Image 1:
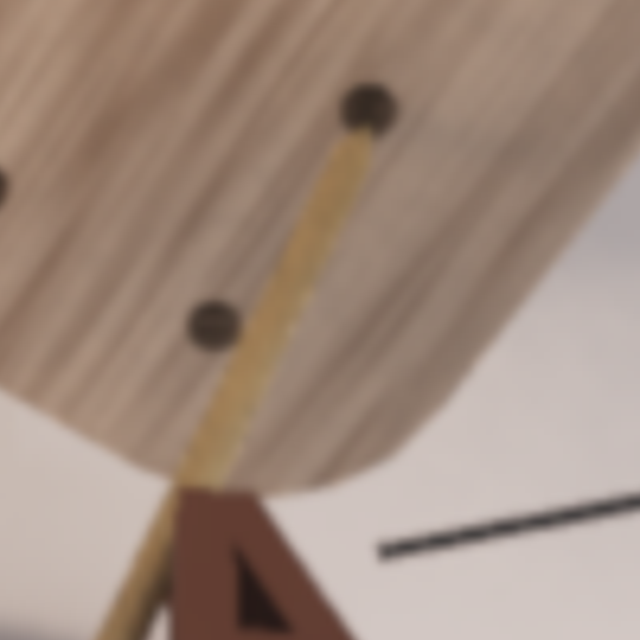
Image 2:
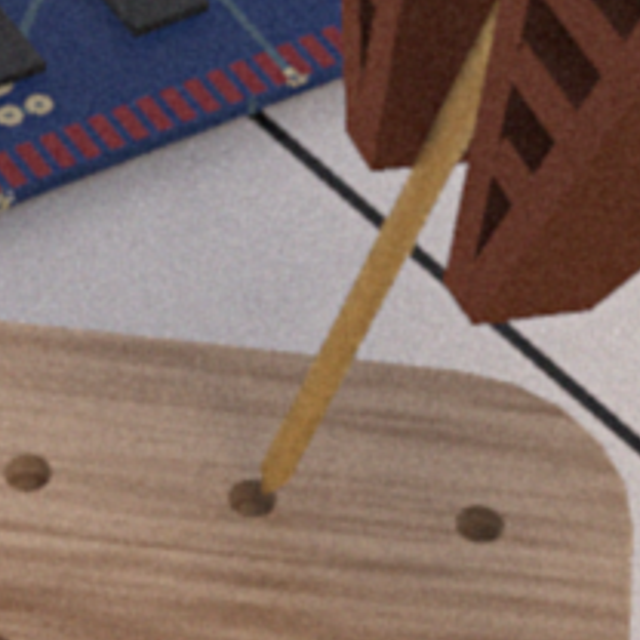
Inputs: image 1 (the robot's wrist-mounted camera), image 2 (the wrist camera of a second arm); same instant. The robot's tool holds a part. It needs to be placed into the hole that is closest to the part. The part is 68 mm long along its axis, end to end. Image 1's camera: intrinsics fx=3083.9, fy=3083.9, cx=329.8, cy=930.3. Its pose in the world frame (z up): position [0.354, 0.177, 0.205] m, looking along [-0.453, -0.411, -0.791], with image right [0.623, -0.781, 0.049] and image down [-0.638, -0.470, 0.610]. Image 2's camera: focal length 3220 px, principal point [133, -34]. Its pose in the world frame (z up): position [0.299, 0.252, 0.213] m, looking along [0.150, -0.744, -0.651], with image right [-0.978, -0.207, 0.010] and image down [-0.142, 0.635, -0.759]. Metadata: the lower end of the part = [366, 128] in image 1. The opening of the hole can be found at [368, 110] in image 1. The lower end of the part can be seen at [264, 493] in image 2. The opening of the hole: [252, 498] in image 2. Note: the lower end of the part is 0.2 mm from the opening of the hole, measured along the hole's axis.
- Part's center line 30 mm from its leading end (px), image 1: [189, 498]
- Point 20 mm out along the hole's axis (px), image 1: [398, 312]
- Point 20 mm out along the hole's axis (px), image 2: [265, 245]
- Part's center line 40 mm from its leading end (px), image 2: [471, 94]
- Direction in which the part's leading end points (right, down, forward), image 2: [-0.20, 0.59, 0.78]
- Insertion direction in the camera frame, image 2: [-0.01, 0.76, 0.65]
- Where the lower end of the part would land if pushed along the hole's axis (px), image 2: [264, 495]
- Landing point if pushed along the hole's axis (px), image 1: [366, 126]
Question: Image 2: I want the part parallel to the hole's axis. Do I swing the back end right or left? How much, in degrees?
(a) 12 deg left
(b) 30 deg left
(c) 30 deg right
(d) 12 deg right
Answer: a
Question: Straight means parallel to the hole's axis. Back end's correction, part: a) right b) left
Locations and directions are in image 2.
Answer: b
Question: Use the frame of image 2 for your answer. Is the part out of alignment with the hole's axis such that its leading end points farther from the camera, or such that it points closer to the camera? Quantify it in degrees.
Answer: Farther, 12 deg
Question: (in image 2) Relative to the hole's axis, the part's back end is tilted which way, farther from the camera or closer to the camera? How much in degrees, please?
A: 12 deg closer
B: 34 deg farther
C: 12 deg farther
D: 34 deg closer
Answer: A
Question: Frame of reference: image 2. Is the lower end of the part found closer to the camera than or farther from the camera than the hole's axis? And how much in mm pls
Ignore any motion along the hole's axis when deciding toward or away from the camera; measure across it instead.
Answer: Farther, 0.3 mm
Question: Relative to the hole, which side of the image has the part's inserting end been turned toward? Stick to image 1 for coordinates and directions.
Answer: Right
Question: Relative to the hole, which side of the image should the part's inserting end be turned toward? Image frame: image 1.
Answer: Left
